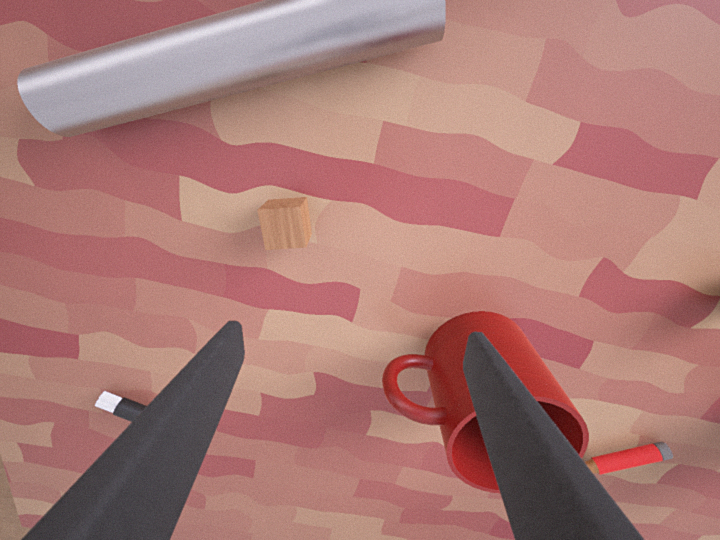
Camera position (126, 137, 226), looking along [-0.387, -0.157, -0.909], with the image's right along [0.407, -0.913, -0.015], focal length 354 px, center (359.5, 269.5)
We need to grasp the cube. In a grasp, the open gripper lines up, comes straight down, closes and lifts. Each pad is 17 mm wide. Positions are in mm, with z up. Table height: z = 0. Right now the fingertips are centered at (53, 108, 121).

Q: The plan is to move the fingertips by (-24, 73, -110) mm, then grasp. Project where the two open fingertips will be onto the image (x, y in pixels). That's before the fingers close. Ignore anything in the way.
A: (176, 225) and (303, 231)

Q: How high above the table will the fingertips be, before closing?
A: 10 mm

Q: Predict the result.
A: A finger hits the cube on the way in.
